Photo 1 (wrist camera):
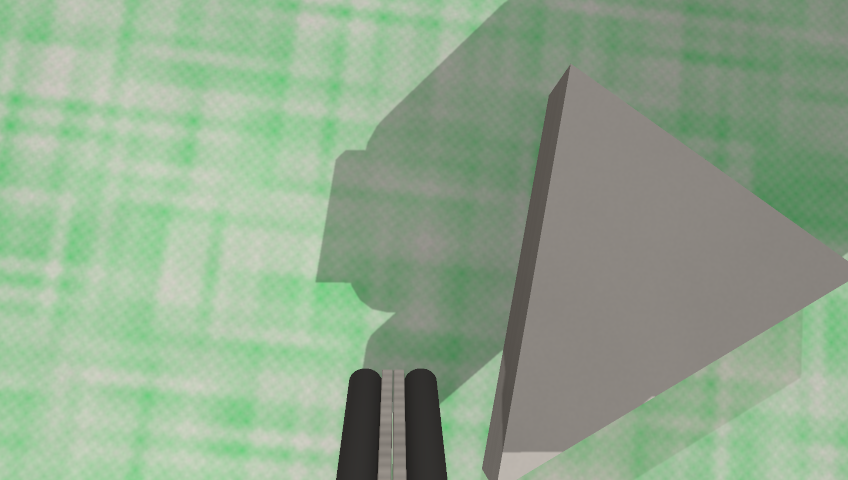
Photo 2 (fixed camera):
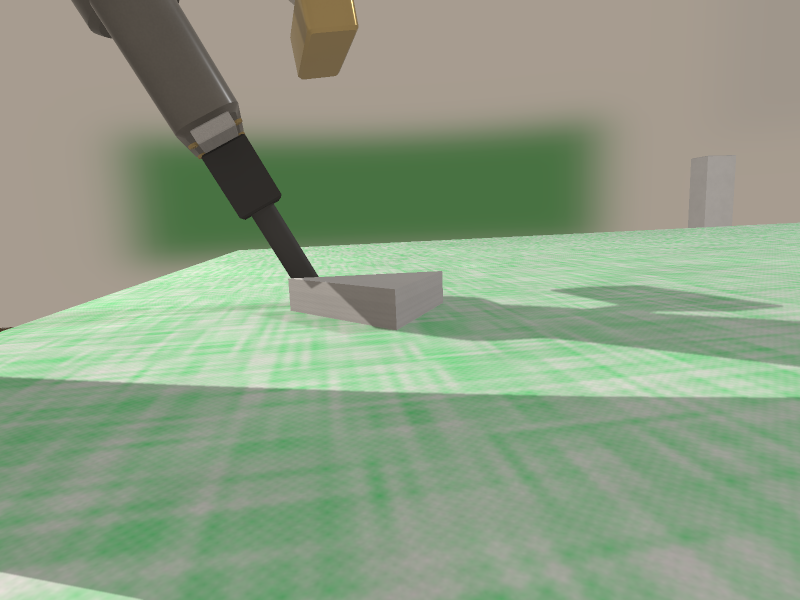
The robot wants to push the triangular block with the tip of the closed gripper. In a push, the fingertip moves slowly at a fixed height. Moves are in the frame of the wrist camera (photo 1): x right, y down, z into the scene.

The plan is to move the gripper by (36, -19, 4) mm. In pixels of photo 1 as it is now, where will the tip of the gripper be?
(583, 289)

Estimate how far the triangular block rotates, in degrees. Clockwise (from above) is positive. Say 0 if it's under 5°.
-11
